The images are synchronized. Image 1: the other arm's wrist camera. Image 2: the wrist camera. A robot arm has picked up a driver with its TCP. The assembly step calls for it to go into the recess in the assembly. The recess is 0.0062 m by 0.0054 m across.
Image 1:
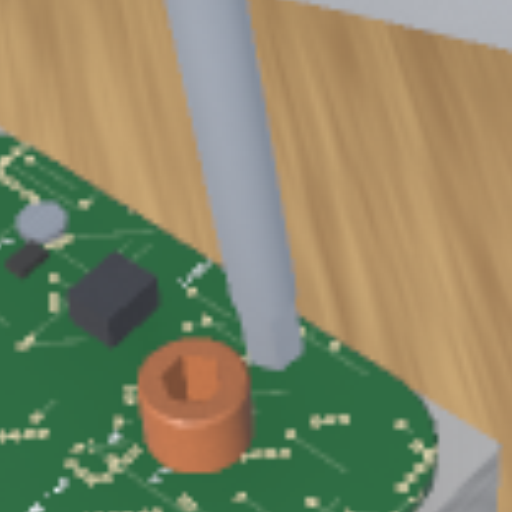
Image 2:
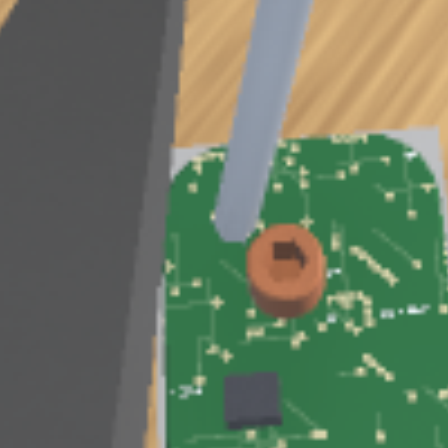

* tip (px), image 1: (274, 345)
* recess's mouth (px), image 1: (193, 379)
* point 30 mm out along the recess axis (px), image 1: (166, 161)
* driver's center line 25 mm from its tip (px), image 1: (246, 204)
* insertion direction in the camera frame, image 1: [0.04, 0.70, 0.72]
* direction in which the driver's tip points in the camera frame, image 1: [0.08, 0.56, 0.82]
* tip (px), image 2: (234, 225)
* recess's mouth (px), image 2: (284, 260)
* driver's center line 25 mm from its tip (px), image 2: (254, 134)
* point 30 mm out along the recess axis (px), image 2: (277, 173)
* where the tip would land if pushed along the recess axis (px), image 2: (235, 231)
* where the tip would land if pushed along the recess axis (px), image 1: (275, 361)
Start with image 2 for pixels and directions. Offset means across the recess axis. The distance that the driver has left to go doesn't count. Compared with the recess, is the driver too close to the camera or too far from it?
Too far
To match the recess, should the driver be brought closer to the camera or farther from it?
Closer
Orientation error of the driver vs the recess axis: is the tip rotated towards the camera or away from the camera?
towards
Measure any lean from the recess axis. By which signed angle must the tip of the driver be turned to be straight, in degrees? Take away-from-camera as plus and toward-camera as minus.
+4°
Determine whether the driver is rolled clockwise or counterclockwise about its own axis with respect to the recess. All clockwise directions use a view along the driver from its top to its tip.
clockwise
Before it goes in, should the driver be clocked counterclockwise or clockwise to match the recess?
counterclockwise
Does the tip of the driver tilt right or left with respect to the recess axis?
left
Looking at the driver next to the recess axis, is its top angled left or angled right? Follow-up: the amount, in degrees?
9° right
